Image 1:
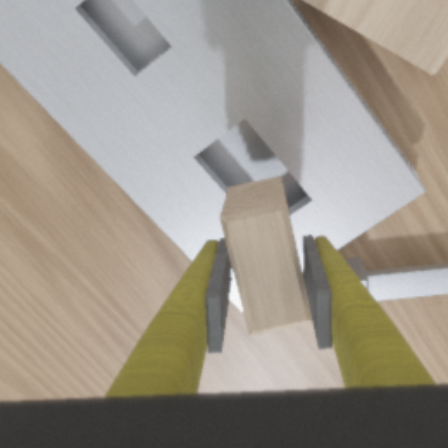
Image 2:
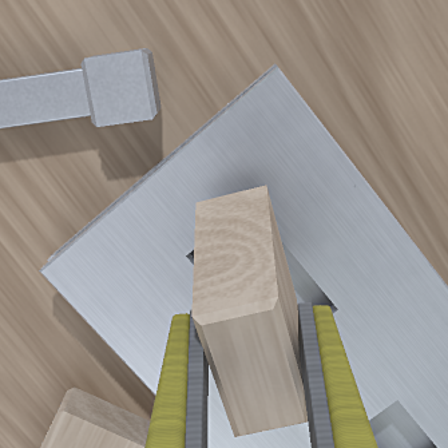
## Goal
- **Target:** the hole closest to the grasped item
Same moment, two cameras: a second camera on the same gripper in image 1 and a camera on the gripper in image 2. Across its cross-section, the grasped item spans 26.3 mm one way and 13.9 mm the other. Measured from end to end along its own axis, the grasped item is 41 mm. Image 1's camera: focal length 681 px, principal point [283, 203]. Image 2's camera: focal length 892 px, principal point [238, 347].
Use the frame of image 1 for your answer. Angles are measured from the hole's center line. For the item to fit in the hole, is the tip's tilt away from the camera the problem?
Yes
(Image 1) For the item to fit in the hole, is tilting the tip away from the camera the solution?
No
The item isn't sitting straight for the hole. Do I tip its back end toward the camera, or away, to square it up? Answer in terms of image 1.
Away
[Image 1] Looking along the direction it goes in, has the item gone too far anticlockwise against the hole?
No
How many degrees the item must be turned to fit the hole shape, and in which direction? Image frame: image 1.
24.7° counterclockwise
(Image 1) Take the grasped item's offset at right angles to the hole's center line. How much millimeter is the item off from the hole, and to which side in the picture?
2.9 mm to the right
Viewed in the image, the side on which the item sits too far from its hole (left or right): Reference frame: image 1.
Right
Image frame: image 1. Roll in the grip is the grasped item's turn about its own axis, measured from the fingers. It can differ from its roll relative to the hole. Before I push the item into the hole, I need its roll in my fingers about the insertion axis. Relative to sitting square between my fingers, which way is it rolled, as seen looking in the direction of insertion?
Counterclockwise
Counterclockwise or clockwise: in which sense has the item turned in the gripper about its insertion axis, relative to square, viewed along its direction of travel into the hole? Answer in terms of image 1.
Counterclockwise
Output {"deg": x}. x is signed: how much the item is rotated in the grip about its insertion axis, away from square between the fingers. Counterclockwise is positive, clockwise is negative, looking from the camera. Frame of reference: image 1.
{"deg": 11.3}
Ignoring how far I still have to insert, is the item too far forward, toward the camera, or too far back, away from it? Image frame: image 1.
It's too far back.
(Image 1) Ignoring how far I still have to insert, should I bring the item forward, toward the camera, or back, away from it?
I should bring it forward.
